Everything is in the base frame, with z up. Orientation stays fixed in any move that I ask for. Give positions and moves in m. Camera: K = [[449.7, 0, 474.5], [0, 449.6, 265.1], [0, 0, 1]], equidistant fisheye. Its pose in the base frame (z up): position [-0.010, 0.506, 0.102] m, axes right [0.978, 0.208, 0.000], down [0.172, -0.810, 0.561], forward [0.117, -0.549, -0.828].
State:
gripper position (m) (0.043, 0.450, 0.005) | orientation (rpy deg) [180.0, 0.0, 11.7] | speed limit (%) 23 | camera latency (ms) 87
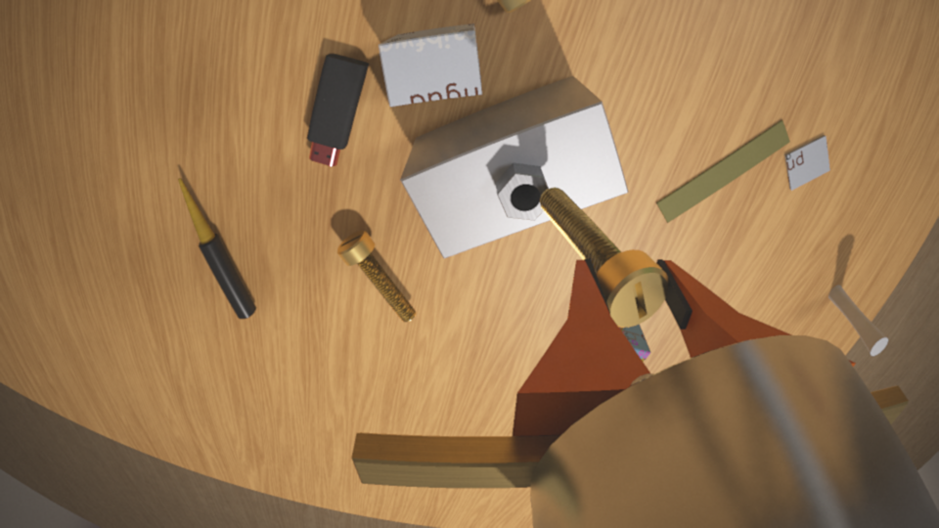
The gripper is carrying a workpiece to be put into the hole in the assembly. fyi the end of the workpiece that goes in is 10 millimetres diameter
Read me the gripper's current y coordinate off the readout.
0.450

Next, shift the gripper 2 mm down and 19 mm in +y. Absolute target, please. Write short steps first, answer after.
Now at (0.043, 0.450, 0.005)
Move by (0.000, 0.019, -0.002)
x: 0.043 + 0.000 = 0.043
y: 0.450 + 0.019 = 0.469
z: 0.005 - 0.002 = 0.003
Answer: (0.043, 0.469, 0.003)

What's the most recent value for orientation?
[180.0, 0.0, 11.7]
